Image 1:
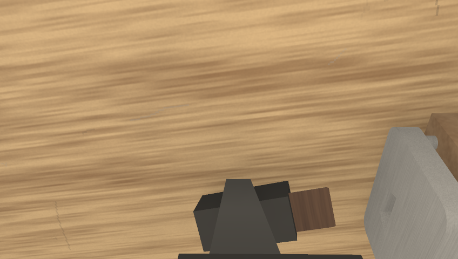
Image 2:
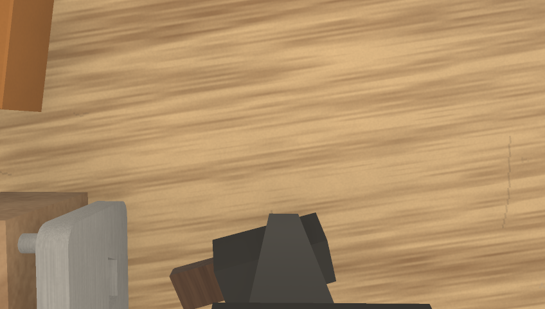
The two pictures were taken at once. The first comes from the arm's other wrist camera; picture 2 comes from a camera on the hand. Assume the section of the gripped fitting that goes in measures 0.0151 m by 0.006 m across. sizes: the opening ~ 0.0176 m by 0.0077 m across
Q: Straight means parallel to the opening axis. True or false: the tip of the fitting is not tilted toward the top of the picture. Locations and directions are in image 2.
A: True

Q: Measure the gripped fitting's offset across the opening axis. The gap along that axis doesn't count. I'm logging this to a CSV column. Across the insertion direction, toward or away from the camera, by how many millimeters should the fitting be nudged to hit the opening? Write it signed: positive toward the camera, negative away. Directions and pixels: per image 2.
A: 0.9

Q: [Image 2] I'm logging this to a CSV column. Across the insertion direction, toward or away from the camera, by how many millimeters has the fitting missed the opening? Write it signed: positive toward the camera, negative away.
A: -0.9

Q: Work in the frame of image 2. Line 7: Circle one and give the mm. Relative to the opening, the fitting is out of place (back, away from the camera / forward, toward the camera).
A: Back, away from the camera, 0.9 mm

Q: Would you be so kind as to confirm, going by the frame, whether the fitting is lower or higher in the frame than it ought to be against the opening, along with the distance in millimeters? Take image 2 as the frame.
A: Lower, 1.6 mm
